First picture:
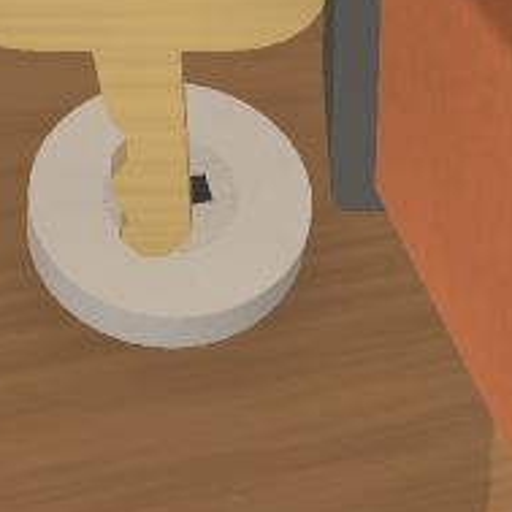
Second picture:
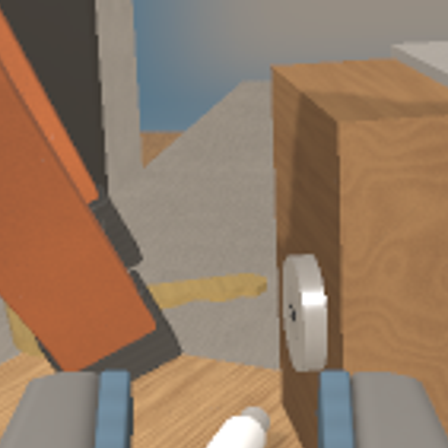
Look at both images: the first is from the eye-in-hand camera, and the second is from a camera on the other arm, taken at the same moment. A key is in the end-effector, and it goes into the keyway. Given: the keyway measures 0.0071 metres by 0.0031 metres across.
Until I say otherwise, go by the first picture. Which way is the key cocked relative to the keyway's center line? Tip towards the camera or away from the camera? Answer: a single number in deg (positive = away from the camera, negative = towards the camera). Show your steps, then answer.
Tip at (154, 244)
30 mm back along its center line: (133, 20)
If it were straight, that would be at (184, 11)
The difference has a component of 13.5 px towards the camera
At about 10.75 px/mm, that's 13.5 / 10.75 = 1.3 mm
Its back end leans asin(1.3 / 30) = 2° that way, so its tip points away from the camera
Answer: 2

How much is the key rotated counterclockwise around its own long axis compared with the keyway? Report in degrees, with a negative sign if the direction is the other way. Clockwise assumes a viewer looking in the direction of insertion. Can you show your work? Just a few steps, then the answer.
Across its tip, its midline runs from (142, 244) to (165, 244)
Matched to the keyway, that would run from (143, 246) to (165, 241)
So it's rolled about 16° clockwise
Answer: -16

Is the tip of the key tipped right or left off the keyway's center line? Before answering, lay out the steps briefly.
Tip at (154, 244)
30 mm back along its center line: (133, 20)
If it were straight, that would be at (184, 11)
The difference has a component of 48.8 px left
At about 14.18 px/mm, that's 48.8 / 14.18 = 3.4 mm
Its back end leans asin(3.4 / 30) = 7° that way, so its tip points right
Answer: right

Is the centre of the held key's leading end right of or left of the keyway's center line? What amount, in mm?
0.9 mm left

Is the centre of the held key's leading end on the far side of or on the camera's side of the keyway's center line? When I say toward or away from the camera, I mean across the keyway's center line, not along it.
camera's side

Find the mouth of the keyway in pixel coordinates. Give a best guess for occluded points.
(171, 193)

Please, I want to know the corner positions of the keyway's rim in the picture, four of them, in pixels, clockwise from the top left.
(129, 185), (204, 173), (213, 201), (137, 213)

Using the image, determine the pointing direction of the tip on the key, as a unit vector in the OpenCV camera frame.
[0.00, 0.64, 0.77]

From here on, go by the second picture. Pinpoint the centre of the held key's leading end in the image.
(265, 283)

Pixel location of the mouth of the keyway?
(293, 313)

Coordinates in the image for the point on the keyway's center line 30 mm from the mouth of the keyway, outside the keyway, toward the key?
(158, 326)

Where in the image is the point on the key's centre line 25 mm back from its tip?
(153, 298)

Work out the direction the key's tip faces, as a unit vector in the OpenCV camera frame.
[0.96, -0.11, 0.25]

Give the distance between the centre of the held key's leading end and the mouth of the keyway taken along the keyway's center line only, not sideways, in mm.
6.6

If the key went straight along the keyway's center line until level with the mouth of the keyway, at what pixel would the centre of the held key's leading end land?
(295, 281)

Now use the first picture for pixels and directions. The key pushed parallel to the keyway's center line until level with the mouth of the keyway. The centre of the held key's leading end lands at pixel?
(149, 285)

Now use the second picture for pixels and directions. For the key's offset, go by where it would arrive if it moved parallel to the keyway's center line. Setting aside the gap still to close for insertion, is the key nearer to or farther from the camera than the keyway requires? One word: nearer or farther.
nearer

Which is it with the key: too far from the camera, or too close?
Too close to the camera, 6.9 mm.
